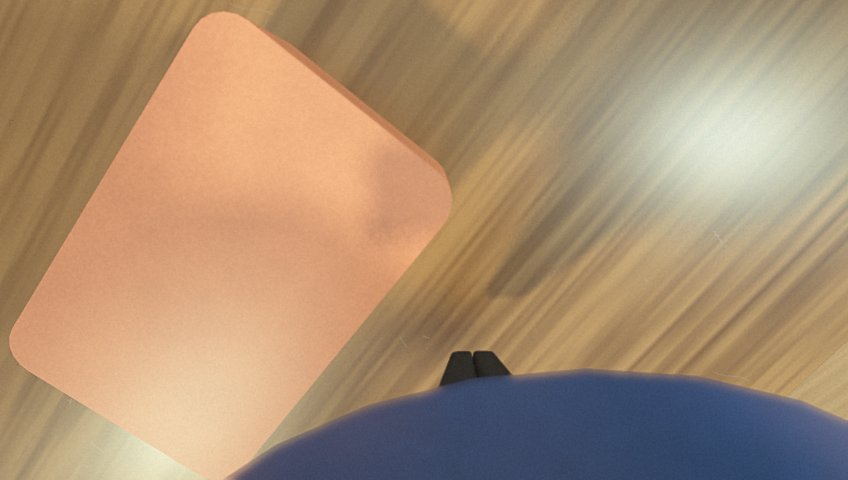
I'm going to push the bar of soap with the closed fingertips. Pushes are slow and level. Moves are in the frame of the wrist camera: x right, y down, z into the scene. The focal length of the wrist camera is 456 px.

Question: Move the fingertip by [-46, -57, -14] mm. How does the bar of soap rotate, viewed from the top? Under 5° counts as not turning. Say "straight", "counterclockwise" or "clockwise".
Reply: counterclockwise
